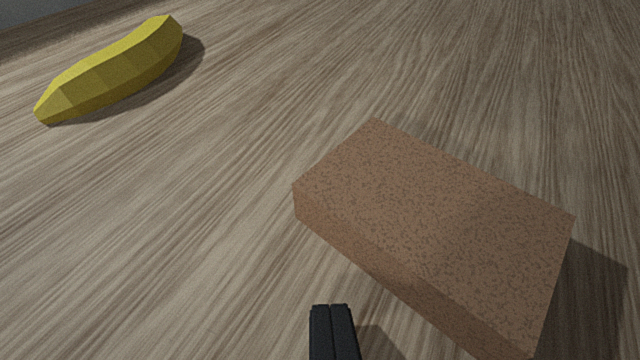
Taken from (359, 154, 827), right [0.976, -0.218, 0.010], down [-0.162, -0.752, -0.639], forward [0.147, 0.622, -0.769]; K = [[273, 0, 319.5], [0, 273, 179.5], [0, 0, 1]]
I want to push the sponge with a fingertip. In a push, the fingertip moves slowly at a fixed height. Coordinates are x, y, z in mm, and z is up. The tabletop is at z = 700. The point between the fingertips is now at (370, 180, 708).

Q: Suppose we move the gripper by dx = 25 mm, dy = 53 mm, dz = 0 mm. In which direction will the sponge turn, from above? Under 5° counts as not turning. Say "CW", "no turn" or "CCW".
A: CW

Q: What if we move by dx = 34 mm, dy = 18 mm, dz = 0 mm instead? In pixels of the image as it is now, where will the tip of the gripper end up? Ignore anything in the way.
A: (392, 258)

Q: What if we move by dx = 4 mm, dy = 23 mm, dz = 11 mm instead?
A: (327, 250)
